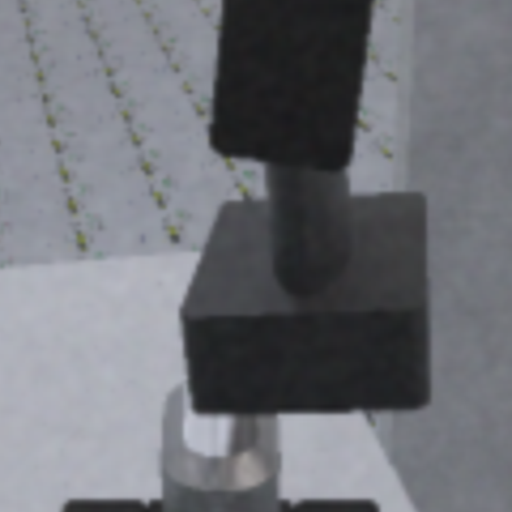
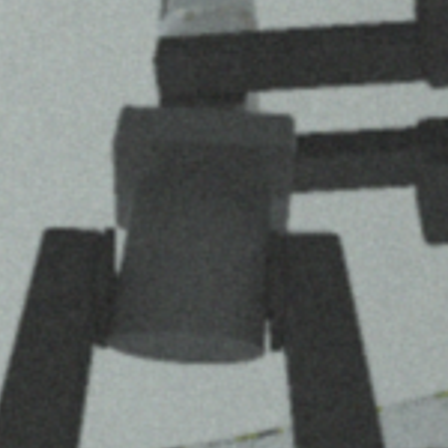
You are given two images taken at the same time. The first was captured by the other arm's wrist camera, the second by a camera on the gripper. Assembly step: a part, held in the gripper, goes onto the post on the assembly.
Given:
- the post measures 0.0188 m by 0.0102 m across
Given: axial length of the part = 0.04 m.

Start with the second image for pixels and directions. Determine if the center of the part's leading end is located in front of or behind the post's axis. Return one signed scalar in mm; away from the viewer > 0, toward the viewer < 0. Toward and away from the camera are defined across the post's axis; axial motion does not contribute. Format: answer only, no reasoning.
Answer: -8.4
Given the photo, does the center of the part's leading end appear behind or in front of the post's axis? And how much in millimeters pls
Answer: In front, 8.4 mm
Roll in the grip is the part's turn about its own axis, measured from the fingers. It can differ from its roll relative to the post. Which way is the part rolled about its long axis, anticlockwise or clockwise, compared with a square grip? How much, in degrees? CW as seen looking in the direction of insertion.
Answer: 0 degrees
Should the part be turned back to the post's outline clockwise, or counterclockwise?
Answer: counterclockwise
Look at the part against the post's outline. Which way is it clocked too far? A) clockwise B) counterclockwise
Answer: A
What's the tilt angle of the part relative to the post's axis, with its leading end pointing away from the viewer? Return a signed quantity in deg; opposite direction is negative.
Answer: -6
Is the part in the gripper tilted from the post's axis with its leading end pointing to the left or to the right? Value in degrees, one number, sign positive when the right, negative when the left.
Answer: 5
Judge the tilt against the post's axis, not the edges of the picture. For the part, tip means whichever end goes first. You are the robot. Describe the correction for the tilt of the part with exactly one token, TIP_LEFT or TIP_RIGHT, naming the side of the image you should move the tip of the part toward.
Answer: TIP_LEFT
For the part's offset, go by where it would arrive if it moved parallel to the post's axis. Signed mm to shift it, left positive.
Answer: -1.0 mm
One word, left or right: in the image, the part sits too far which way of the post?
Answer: left
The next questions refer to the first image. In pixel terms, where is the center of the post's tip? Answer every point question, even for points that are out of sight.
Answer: [220, 410]
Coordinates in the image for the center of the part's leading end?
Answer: [320, 342]
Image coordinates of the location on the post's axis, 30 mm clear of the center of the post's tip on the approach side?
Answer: [219, 79]
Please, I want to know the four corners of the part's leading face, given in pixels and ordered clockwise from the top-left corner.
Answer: [231, 285], [430, 278], [431, 412], [188, 419]
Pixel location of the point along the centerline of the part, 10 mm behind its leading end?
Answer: [312, 231]
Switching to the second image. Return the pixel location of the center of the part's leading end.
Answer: [205, 155]
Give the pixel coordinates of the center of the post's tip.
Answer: [212, 176]
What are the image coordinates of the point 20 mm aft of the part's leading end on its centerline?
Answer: [196, 241]
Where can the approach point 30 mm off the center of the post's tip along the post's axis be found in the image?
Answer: [216, 291]
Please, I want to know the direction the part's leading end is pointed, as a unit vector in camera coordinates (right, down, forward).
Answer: [0.11, -0.59, 0.80]
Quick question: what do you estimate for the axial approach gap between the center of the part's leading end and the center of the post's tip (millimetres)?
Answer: 6.5 mm
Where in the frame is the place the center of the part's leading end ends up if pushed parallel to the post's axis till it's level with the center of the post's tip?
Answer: [205, 134]
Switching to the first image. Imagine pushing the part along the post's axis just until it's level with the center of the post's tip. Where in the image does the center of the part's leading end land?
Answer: [318, 407]
